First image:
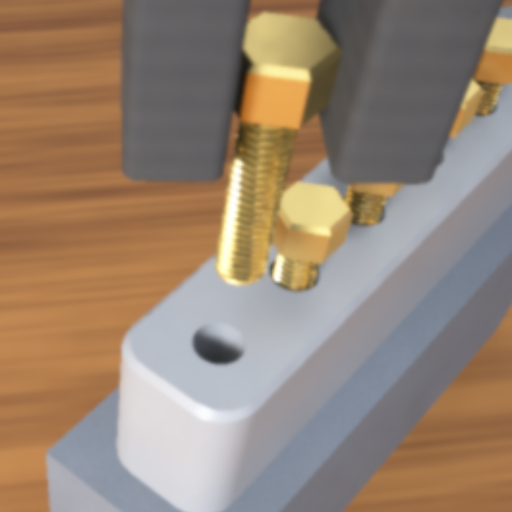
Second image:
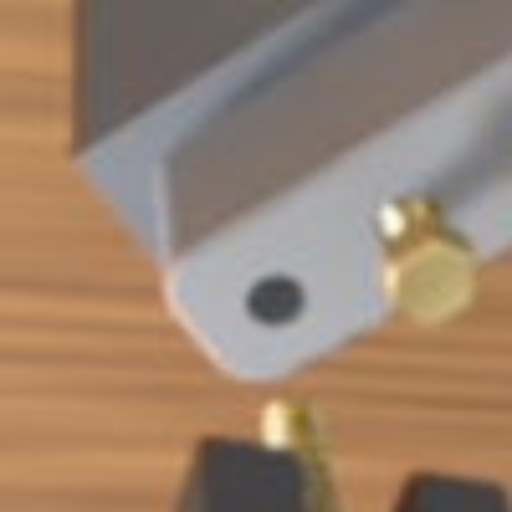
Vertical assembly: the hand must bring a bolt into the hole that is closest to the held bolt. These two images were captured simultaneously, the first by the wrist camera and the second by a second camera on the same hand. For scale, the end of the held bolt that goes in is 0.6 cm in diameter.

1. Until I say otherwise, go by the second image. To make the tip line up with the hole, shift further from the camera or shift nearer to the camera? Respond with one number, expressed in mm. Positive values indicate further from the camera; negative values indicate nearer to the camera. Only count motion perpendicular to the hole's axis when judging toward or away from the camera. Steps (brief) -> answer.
The second image: tip at [289, 416], hole at [276, 301]
The first image: tip at [239, 267], hole at [219, 343]
Let g be the gap along the axis, d the offset away from the second image's camera, and s the offset to the right in the second image
s ≈ -1.1 mm
In the second image it looks 12.2 mm out along the axis: 0.57 g + 0.82 d = 12.2
In the first image it looks 9.1 mm out along the axis: 0.64 g - 0.61 d + 0.47 s = 9.1
Solving: g = 17.6 mm, d = 2.7 mm
Final answer: -2.7
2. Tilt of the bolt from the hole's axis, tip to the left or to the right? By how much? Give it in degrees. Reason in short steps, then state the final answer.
Tip at [289, 416]
10 mm back along its center line: [302, 479]
If it were straight, that would be at [302, 479]
The difference has a component of 0.0 px to the left
At about 10.07 px/mm, that's 0.0 / 10.07 = 0.0 mm
Its rear end leans asin(0.0 / 10) = 0° that way
Final answer: 0°
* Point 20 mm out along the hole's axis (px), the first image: [239, 236]
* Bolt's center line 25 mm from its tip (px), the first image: [276, 83]
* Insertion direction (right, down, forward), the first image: [0.00, 0.58, 0.82]
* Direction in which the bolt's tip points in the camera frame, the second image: [-0.04, -0.50, 0.86]
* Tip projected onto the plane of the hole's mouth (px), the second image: [270, 321]
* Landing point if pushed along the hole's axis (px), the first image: [221, 360]
